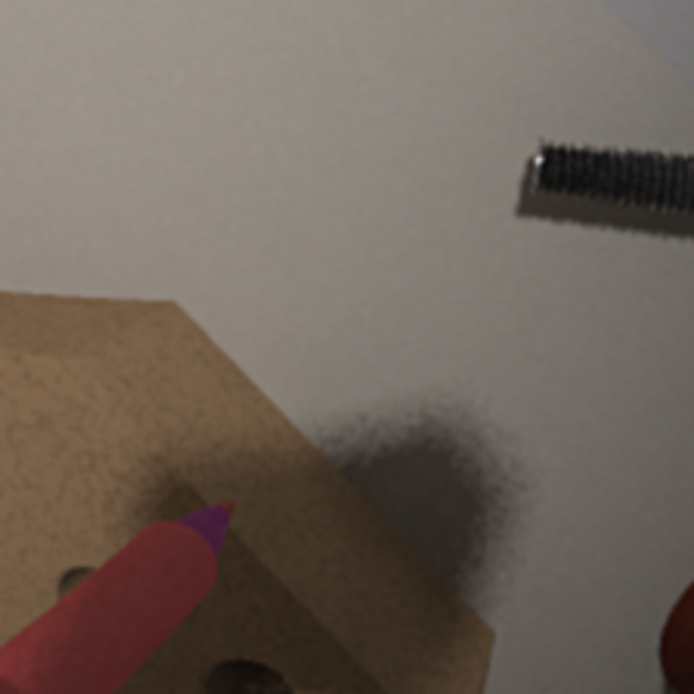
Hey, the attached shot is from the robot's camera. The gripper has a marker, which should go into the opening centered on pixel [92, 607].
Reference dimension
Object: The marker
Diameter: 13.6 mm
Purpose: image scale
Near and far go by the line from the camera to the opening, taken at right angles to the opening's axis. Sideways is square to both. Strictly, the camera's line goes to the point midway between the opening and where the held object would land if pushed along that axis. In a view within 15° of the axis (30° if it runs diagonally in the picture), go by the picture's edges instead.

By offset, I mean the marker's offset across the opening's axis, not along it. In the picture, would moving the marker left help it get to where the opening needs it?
Yes

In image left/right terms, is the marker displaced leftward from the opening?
No

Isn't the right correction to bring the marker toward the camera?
No

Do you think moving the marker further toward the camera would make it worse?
Yes

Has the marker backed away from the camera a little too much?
No
